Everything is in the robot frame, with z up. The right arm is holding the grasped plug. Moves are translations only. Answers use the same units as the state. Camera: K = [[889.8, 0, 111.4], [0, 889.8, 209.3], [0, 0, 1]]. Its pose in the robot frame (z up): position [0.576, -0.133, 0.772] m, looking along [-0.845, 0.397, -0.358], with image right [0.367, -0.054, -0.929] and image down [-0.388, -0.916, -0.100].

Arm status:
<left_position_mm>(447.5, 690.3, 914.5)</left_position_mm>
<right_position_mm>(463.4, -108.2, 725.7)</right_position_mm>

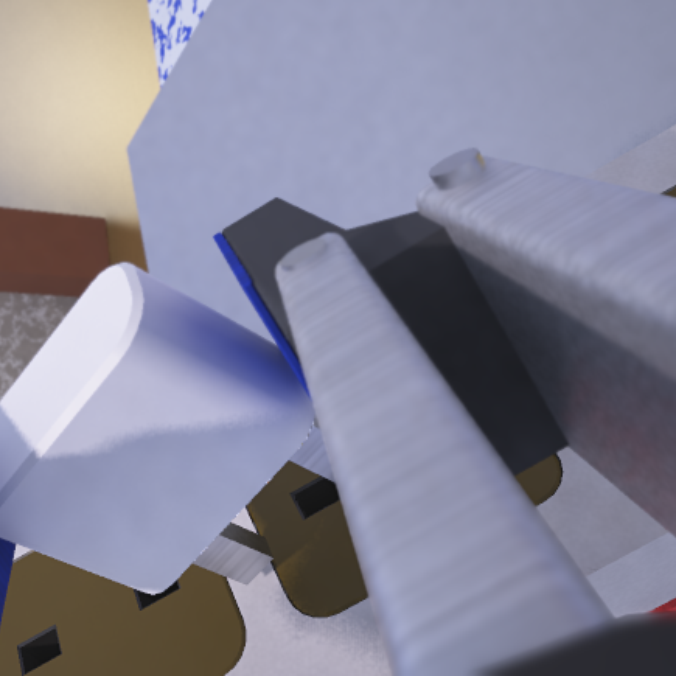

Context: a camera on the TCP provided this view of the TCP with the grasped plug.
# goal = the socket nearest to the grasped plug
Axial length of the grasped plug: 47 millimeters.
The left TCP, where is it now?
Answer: (447.5, 690.3, 914.5)
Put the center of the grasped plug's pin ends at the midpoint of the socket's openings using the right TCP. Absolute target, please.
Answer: (463.1, -100.6, 710.8)
